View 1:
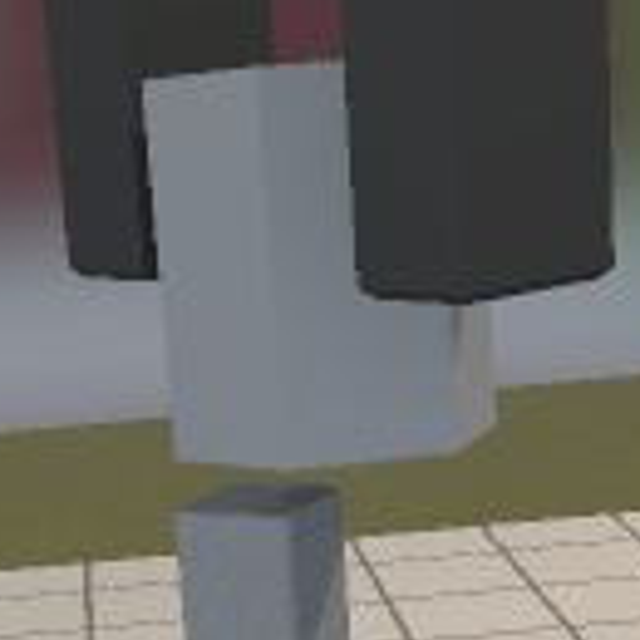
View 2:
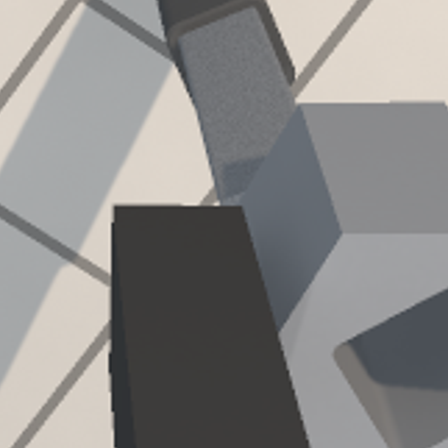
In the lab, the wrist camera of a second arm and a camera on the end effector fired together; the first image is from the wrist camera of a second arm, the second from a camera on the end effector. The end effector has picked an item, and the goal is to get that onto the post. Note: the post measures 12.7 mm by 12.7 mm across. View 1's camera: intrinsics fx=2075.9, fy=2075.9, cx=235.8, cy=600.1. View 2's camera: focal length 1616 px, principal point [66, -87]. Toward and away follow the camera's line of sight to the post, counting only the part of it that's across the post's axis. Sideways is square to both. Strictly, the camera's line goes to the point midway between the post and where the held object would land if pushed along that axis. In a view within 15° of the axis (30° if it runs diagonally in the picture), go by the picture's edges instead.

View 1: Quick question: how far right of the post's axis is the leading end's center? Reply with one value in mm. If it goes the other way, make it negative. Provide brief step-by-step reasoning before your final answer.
Leading end at [338, 444], post at [258, 499]
Gap along the axis ≈ 5.6 mm
Pushed straight on, it lands at [342, 501]
Its miss has a component of 83.8 px right
Scale that way ≈ 10.32 px/mm
Offset = 83.8 / 10.32 = 8.1 mm
So: 8.1
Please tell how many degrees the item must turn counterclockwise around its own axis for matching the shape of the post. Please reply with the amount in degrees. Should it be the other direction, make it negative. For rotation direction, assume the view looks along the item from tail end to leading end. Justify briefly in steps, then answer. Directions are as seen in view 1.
Across its leading end, its midline runs from [205, 448] to [478, 440]
Matched to the post, that would run from [212, 445] to [472, 443]
So it's rolled about 8° counterclockwise
So: -8
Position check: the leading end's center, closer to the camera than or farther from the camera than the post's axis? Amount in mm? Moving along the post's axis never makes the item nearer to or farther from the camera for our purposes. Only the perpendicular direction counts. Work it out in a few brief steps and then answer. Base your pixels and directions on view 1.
View 1: leading end at [338, 444], post at [258, 499]
View 2: leading end at [368, 217], post at [289, 228]
Let g be the gap along the axis, d the offset away from view 1's camera, and s the offset to the right in view 1
s ≈ 8.1 mm
In view 1 it looks 4.6 mm out along the axis: 0.98 g + 0.22 d = 4.6
In view 2 it looks 1.5 mm out along the axis: 0.45 g - 0.77 d - 0.45 s = 1.5
Solving: g = 5.5 mm, d = -3.5 mm
So: 3.5 mm closer
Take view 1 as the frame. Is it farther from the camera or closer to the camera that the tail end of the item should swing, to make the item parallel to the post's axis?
closer
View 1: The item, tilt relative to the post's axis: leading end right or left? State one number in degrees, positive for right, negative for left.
0
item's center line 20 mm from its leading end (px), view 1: [323, 232]
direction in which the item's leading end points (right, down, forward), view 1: [0.08, 0.97, 0.22]
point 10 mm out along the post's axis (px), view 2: [302, 268]
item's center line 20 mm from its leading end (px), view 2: [399, 299]
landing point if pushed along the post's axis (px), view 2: [359, 196]
